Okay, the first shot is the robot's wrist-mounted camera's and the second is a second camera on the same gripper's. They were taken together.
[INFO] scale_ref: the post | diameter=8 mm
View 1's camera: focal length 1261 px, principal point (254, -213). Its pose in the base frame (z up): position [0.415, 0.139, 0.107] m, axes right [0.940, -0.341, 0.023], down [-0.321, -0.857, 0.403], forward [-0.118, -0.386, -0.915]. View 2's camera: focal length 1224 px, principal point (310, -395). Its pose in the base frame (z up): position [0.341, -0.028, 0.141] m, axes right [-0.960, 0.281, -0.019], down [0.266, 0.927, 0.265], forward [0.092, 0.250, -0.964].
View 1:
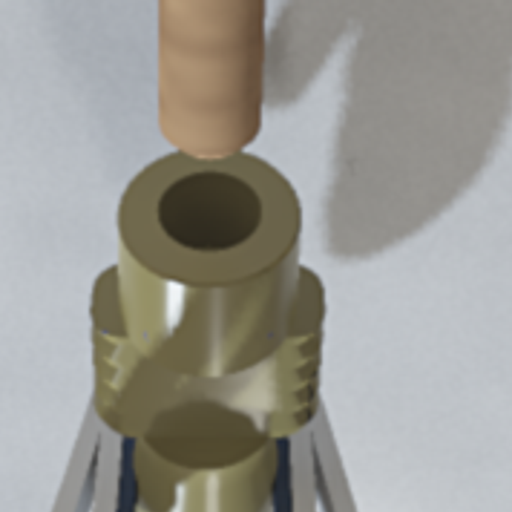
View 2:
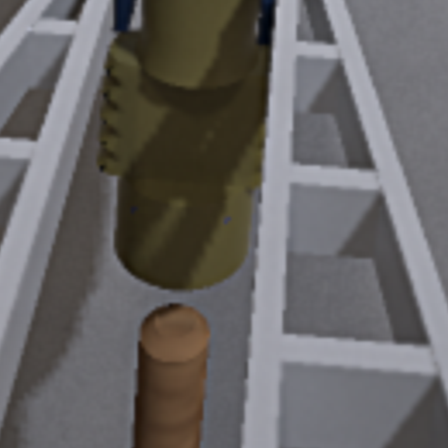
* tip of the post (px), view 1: (210, 138)
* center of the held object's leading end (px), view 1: (209, 210)
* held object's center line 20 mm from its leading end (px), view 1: (207, 371)
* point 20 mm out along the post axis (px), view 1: (207, 327)
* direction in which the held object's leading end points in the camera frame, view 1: [0.03, -0.88, -0.47]
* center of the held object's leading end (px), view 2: (181, 242)
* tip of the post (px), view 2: (175, 320)
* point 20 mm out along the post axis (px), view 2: (186, 174)
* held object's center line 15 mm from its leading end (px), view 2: (191, 124)
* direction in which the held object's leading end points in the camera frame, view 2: [-0.09, 0.98, 0.20]
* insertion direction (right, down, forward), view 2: [-0.09, 0.96, 0.27]
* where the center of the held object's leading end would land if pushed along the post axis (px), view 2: (177, 306)
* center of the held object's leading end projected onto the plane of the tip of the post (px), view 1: (211, 122)
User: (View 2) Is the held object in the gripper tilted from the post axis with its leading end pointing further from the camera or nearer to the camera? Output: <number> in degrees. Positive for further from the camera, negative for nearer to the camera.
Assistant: -4
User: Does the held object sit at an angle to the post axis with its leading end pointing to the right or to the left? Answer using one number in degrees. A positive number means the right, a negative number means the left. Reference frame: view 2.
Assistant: 0
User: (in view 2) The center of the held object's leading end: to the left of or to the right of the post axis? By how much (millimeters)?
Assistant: right, 0.1 mm
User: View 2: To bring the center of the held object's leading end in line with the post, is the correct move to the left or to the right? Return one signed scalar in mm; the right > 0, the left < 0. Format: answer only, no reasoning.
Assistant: -0.1
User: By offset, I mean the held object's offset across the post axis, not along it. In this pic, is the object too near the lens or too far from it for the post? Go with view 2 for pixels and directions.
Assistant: Too far
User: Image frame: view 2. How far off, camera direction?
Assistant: 2.0 mm too far from the camera.
